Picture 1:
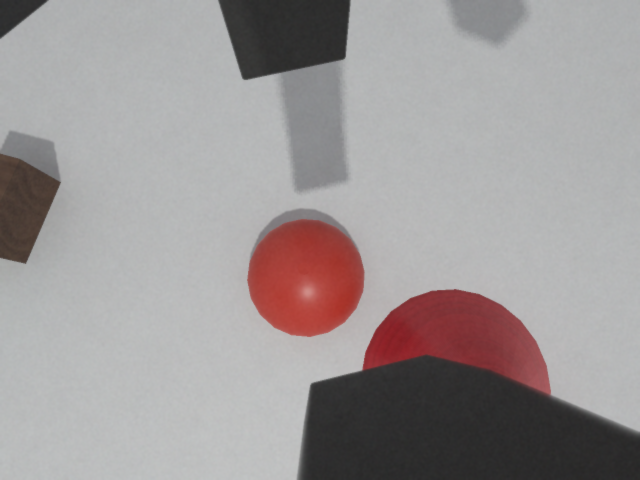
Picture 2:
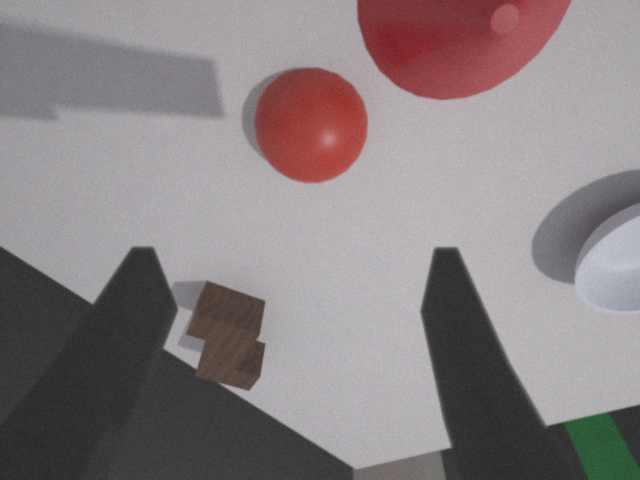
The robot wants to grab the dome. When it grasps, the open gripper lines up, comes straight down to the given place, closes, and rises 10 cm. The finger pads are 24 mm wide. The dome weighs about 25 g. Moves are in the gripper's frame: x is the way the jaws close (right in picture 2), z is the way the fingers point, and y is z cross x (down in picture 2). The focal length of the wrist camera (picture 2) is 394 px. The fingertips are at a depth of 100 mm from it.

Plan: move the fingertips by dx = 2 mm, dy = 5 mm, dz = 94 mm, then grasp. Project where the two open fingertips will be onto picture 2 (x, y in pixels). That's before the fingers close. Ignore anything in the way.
[242, 135] and [391, 134]

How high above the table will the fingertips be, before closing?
17 mm

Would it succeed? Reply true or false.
false
